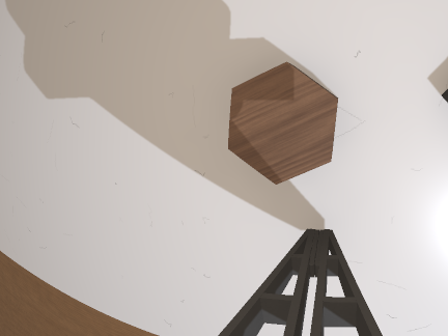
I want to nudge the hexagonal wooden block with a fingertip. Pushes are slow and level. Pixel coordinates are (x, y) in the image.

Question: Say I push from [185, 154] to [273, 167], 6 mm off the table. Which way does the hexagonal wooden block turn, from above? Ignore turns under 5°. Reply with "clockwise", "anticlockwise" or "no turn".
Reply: anticlockwise
